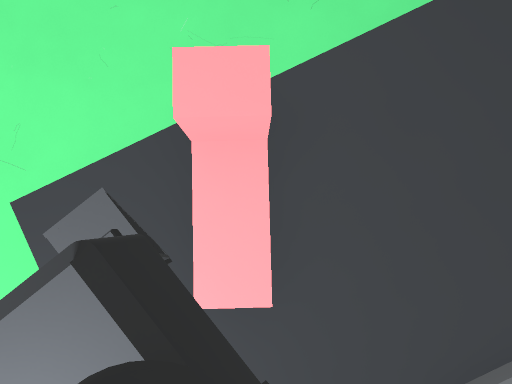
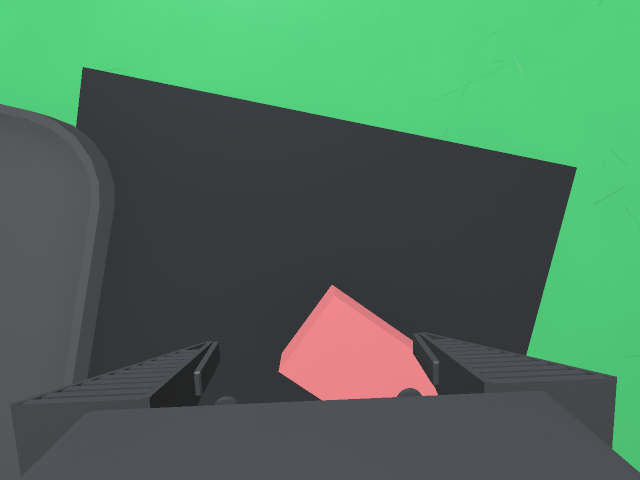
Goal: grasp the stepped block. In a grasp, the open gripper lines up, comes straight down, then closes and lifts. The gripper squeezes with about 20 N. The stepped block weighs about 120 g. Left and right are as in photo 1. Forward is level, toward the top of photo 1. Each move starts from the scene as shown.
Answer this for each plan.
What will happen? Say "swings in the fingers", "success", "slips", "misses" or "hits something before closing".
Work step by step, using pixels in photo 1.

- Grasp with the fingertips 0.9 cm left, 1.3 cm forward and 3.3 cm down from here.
Open fingertips: (163, 233) and (240, 330)
Their height above the table: 1.2 cm
Way in: clear.
The fingers overlap it by 0.6 cm from their tips.
They meet a corner or a slope.
That's too steep for friction to hold.
Answer: slips

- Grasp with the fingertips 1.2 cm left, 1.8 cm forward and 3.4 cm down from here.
Open fingertips: (157, 223) and (233, 319)
Their height above the table: 1.2 cm
Way in: clear.
The fingers overlap it by 0.6 cm from their tips.
They meet a corner or a slope.
That's too steep for friction to hold.
Answer: slips

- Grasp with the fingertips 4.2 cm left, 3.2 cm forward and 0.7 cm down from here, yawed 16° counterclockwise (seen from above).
Open fingertips: (64, 206) and (178, 288)
Their height above the table: 3.9 cm
Way in: clear.
Between the pads: nothing. They close 5.5 cm to the side of it.
Answer: misses

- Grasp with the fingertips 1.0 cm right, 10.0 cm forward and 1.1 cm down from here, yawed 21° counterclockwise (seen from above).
Open fingertips: (181, 68) and (297, 133)
Their height above the table: 3.5 cm
Way in: clear.
The fingers overlap it by 2.9 cm from their tips.
Width at the pads: 4.5 cm
Once gripped, the pads press on it head-on.
Weight: about 120 g
Center of mass: (229, 161), 3.1 cm horizontally from the middle of where it's gripped
The pads can hold that.
Answer: success

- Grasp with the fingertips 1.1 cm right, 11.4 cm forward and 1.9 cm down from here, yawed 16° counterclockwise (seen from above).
Open fingertips: (188, 42) and (292, 114)
Their height above the table: 2.7 cm
Way in: clear.
The fingers overlap it by 3.6 cm from their tips.
They meet a corner or a slope.
That's too steep for friction to hold.
Answer: slips

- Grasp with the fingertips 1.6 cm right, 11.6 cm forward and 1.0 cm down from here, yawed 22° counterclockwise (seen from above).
Open fingertips: (192, 36) and (308, 100)
Their height above the table: 3.5 cm
Way in: clear.
The fingers overlap it by 2.8 cm from their tips.
They meet a corner or a slope.
That's too steep for friction to hold.
Answer: slips
